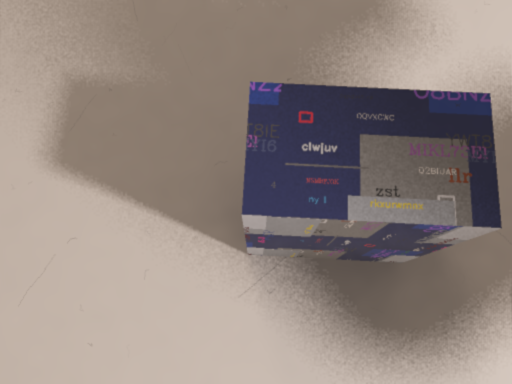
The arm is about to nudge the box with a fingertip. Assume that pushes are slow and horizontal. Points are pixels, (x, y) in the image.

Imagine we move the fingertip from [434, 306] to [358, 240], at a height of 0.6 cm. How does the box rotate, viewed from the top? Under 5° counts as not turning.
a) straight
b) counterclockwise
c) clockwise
b
